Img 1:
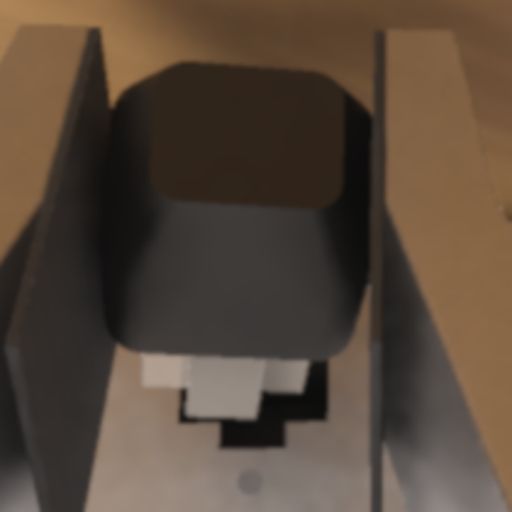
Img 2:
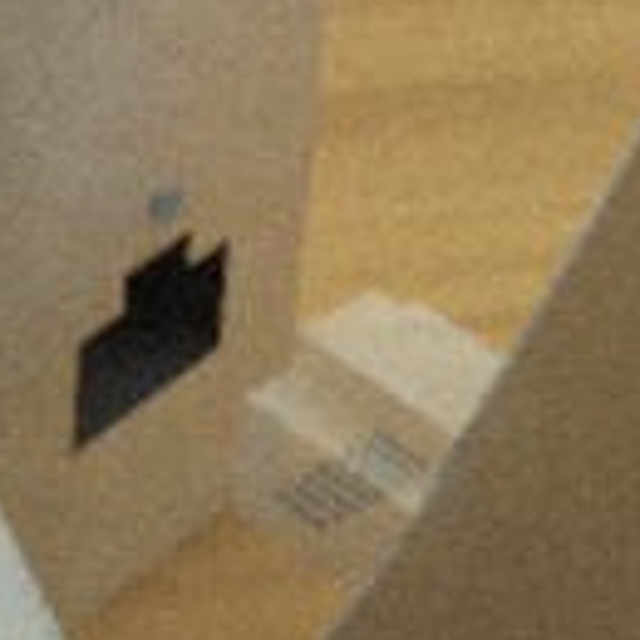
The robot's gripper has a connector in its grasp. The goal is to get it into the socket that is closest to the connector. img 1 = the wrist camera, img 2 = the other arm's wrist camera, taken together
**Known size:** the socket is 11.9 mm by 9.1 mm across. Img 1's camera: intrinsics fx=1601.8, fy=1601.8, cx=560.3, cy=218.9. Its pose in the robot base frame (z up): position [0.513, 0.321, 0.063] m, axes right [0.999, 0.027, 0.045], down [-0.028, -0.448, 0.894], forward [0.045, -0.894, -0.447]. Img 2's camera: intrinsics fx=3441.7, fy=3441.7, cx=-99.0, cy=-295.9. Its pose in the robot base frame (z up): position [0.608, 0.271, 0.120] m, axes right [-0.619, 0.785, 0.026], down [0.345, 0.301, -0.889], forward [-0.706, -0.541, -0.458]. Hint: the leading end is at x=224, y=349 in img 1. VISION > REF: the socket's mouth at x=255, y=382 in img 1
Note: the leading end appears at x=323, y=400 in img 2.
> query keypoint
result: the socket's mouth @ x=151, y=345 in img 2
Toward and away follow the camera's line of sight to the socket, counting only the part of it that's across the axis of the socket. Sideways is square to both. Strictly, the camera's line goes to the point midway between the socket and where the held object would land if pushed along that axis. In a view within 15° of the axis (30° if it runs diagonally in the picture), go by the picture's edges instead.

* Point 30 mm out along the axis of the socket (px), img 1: x=219, y=214
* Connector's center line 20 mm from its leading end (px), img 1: x=238, y=231
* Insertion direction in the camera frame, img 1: [-0.09, 0.45, 0.89]
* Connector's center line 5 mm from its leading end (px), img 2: x=401, y=455
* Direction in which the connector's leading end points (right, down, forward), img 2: [-0.65, -0.37, 0.67]
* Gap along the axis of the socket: 0.9 cm
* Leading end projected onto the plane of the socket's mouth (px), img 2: x=172, y=318
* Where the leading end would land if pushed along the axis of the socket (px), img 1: x=234, y=391
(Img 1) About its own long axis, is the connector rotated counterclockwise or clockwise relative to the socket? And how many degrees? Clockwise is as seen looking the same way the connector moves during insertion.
0 deg
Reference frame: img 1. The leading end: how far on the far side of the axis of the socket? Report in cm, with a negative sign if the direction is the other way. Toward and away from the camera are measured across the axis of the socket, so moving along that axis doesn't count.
0.0
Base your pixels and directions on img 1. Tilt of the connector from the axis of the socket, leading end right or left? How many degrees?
7 deg left
